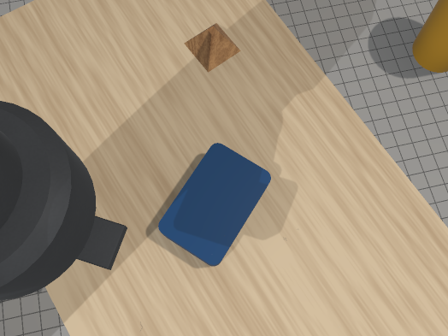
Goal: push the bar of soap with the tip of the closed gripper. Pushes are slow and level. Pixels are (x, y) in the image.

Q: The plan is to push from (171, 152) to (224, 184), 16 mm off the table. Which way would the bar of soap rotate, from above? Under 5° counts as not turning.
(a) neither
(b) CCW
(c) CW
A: c
